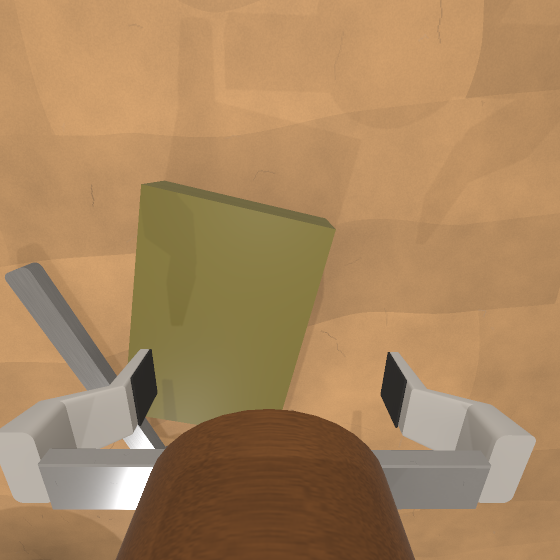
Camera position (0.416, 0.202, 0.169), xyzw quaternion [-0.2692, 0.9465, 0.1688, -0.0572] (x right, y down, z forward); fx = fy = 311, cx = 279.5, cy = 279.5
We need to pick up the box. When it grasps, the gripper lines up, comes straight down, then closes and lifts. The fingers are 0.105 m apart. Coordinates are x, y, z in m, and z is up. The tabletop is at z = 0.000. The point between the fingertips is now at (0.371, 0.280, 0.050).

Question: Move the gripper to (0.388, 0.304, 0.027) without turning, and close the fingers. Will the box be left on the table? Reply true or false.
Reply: false

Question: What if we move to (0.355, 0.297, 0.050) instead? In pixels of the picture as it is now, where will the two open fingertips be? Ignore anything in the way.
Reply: (171, 411) and (387, 412)

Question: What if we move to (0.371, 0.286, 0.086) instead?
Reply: (111, 447) and (406, 448)
